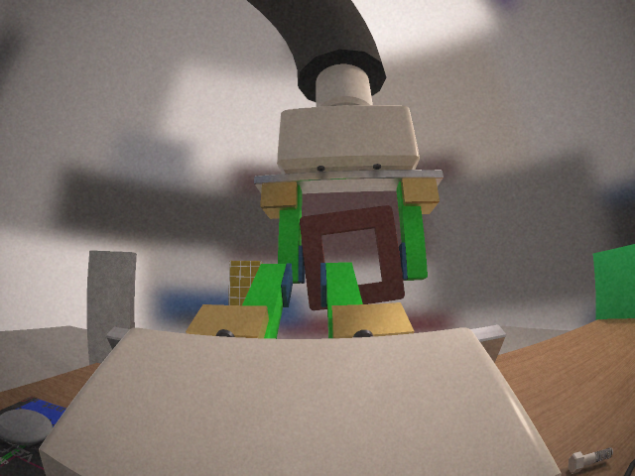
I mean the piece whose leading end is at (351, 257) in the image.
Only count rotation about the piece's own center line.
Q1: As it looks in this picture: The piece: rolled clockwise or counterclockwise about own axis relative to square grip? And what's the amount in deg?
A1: counterclockwise, 6.0 deg
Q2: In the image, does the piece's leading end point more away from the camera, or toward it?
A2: toward
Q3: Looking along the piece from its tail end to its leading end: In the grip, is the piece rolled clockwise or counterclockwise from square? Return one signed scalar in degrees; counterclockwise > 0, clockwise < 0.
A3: -6.0
